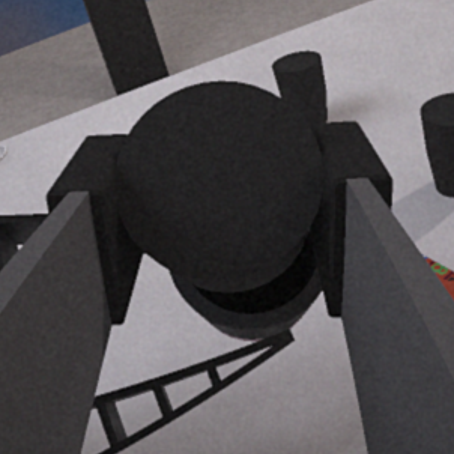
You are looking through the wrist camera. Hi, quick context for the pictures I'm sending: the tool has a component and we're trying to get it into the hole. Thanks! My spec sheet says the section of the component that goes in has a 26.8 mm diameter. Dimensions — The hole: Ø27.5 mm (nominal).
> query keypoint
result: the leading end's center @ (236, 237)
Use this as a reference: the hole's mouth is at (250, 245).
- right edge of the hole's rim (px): (319, 241)

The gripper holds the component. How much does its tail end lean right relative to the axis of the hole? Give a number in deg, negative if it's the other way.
-1

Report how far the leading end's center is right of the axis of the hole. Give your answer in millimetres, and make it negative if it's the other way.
-3

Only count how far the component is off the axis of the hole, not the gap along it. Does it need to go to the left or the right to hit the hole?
right

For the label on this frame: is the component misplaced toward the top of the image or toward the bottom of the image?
Top
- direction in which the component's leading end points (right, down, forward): [0.14, 0.45, 0.88]
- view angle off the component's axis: 13°
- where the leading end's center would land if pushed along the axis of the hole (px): (237, 238)
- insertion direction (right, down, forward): [0.12, 0.45, 0.88]
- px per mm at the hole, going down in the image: 4.9
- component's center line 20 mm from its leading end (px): (228, 210)

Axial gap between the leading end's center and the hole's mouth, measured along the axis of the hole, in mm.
Unclear from nearly end-on: roughly 0 to 8 mm. A side view would help.
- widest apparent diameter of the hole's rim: 139 px
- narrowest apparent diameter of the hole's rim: 133 px
